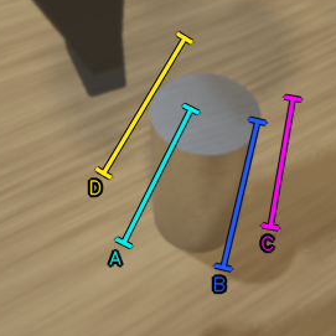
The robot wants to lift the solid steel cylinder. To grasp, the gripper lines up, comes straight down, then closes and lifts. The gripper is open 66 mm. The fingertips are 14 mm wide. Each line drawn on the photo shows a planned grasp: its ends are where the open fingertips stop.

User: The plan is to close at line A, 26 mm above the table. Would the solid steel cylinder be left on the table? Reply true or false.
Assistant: false
